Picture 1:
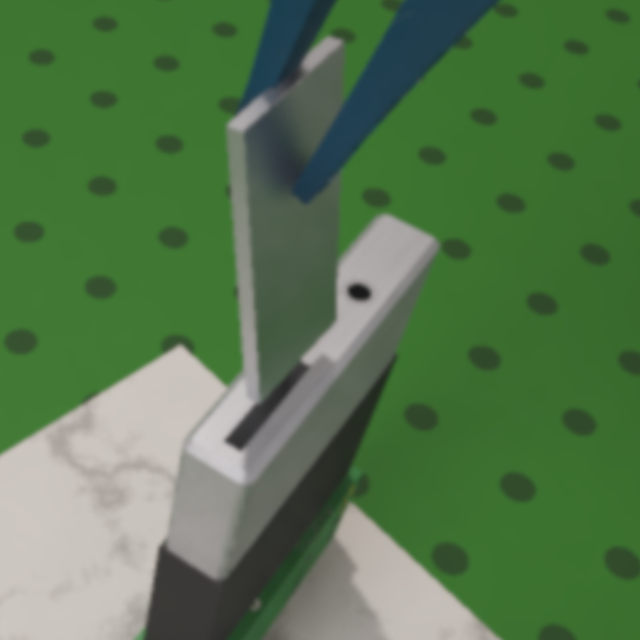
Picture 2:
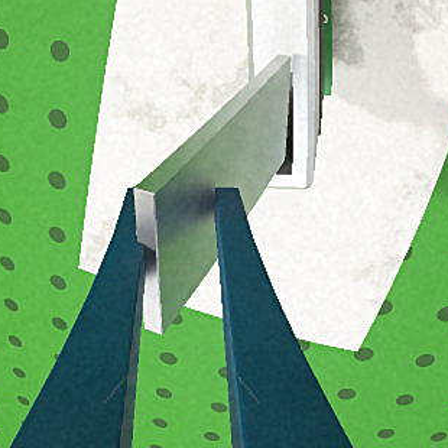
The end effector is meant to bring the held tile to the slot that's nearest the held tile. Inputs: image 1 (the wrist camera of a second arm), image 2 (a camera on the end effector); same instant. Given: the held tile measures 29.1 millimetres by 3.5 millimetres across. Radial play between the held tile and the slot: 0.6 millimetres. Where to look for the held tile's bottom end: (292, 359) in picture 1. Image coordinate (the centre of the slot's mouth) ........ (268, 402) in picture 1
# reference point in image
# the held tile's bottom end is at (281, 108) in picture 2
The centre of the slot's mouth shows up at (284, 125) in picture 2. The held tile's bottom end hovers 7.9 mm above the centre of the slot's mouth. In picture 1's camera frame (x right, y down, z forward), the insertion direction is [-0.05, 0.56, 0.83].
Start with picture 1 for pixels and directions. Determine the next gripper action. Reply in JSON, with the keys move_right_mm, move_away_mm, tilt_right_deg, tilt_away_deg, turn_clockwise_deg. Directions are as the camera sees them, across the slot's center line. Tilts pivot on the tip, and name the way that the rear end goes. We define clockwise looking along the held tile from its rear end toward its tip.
{"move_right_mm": -2.5, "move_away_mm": -7.0, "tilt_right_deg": 12, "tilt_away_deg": 0, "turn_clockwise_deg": -4}

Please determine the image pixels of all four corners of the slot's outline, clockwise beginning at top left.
(293, 356), (311, 366), (240, 452), (222, 441)

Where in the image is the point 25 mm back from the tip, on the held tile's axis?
(290, 273)

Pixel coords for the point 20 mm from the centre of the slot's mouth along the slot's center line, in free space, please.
(284, 342)

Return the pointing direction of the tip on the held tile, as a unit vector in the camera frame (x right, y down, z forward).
[0.14, 0.60, 0.78]

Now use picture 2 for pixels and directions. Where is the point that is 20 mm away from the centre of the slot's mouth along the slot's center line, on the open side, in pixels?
(276, 154)

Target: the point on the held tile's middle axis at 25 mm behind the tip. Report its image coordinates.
(248, 151)

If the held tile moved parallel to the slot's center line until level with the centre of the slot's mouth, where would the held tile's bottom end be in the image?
(284, 99)

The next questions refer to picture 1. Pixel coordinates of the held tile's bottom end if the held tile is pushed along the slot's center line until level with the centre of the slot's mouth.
(285, 382)
